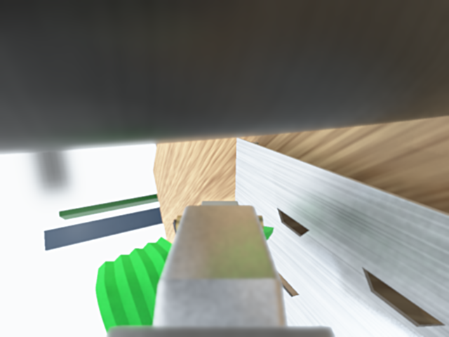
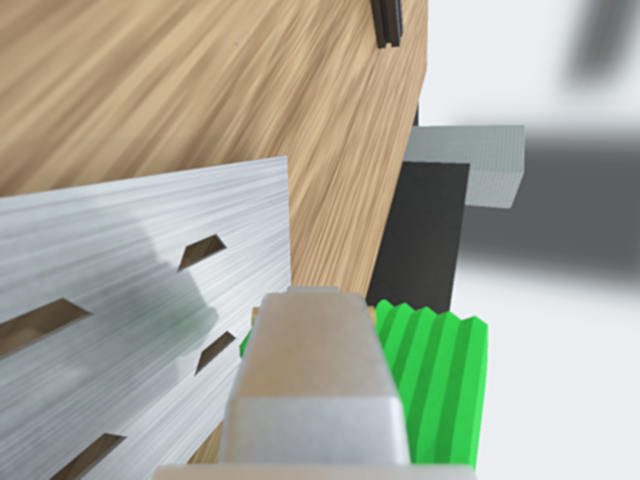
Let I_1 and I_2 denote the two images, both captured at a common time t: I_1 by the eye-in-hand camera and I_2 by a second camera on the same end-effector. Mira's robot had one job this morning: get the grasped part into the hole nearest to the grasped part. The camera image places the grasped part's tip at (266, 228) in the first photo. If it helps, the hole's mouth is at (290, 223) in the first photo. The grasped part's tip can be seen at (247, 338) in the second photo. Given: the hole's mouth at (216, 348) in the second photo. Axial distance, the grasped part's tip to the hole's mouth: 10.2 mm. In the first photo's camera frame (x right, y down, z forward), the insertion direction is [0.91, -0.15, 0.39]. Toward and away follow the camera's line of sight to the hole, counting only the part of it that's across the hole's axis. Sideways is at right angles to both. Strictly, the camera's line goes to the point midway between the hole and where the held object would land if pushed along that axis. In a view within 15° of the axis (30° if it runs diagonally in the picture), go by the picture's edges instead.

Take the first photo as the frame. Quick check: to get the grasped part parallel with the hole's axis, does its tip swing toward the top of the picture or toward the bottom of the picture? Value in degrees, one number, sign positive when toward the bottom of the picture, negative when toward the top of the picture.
9.7
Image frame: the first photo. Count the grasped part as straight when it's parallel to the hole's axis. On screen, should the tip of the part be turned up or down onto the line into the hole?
down
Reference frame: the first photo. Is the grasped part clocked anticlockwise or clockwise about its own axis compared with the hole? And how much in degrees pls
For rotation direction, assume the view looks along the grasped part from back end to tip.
anticlockwise, 23.9°
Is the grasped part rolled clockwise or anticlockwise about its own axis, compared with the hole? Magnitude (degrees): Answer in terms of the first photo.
anticlockwise, 23.9°
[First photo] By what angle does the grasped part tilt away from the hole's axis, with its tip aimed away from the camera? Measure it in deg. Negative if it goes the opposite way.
1.3
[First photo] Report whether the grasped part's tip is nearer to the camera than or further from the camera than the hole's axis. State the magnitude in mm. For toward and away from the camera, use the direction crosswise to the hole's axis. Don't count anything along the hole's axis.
further, 6.5 mm
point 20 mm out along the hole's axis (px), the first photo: (257, 233)
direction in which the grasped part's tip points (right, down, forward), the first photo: [0.84, -0.29, 0.45]
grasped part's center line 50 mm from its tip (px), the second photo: (379, 379)
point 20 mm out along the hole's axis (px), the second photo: (262, 364)
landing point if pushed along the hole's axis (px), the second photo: (225, 331)
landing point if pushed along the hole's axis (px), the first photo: (282, 224)
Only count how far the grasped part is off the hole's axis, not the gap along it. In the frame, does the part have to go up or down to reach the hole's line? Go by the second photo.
It has to go down in the frame.
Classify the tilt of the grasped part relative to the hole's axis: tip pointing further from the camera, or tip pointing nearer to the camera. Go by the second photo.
further
